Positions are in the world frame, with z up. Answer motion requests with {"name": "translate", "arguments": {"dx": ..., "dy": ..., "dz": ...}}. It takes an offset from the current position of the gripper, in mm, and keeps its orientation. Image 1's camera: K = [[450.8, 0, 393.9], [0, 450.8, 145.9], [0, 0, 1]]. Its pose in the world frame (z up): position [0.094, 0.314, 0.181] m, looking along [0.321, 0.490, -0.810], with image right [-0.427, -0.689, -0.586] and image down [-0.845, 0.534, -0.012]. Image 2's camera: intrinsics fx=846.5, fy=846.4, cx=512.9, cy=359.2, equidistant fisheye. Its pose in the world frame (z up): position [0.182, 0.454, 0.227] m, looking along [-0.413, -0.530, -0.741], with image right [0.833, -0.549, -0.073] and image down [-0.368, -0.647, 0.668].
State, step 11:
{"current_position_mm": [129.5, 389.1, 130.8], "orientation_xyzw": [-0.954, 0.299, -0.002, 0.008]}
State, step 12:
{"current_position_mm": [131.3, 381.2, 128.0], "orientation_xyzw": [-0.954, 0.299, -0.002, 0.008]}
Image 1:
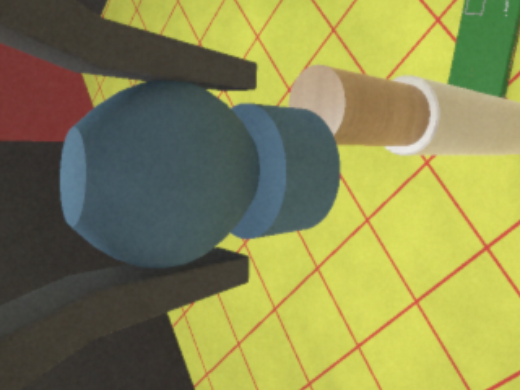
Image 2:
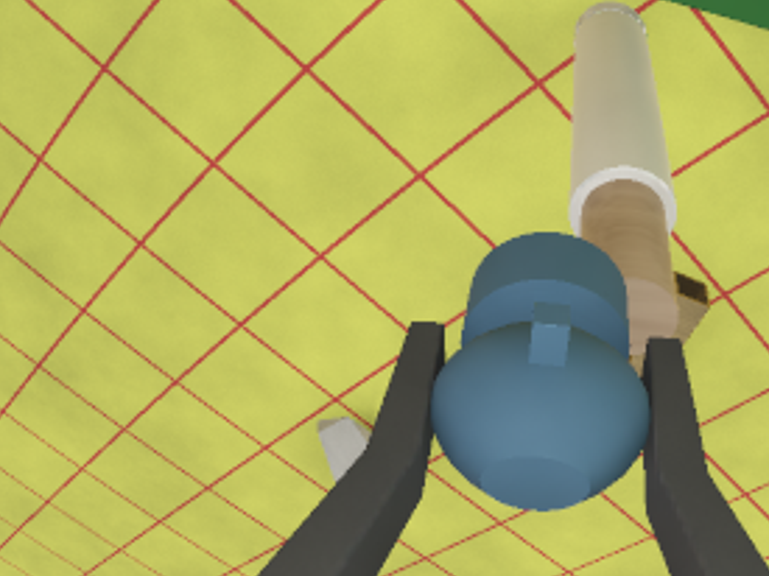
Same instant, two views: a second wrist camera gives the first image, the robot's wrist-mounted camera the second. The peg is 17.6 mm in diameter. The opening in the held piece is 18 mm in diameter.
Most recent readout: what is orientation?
[-0.954, 0.299, -0.002, 0.008]

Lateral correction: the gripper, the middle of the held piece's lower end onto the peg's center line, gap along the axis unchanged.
{"name": "translate", "arguments": {"dx": 9.6, "dy": -11.3, "dz": 0.0}}
